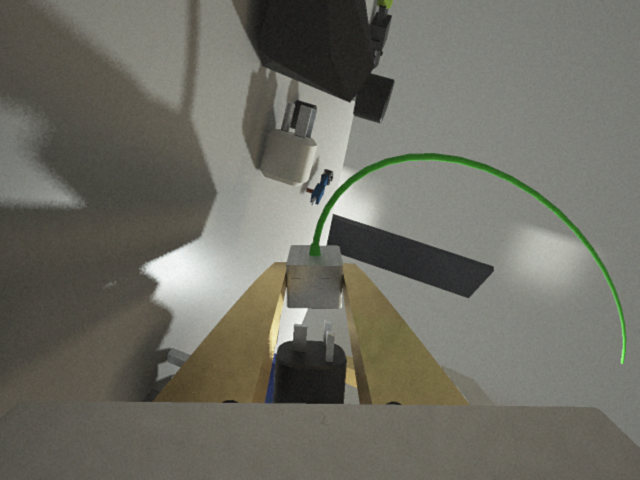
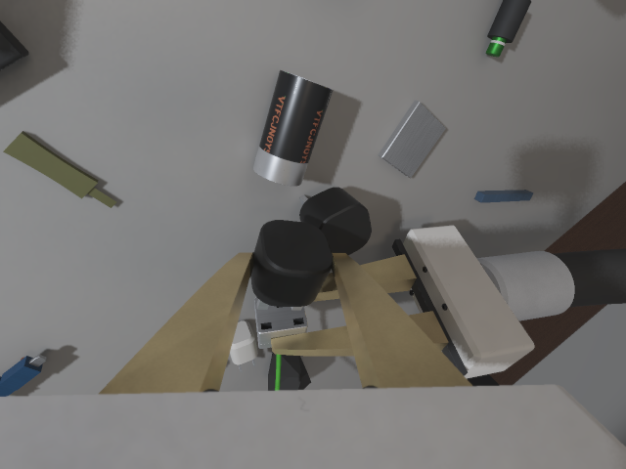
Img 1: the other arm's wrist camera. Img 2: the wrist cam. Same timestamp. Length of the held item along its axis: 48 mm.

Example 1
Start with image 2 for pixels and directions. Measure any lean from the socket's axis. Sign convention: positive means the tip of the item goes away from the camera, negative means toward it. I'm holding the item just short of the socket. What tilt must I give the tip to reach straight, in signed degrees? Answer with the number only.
5
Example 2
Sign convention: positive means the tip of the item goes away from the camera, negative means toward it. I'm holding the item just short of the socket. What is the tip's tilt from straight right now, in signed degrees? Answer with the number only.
-5
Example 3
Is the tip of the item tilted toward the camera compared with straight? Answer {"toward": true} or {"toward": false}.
{"toward": true}
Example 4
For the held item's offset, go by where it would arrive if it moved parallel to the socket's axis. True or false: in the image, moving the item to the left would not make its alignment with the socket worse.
False
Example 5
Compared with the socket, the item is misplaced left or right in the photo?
Left
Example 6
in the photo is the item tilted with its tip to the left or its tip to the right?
left
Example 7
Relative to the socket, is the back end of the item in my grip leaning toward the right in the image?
Yes
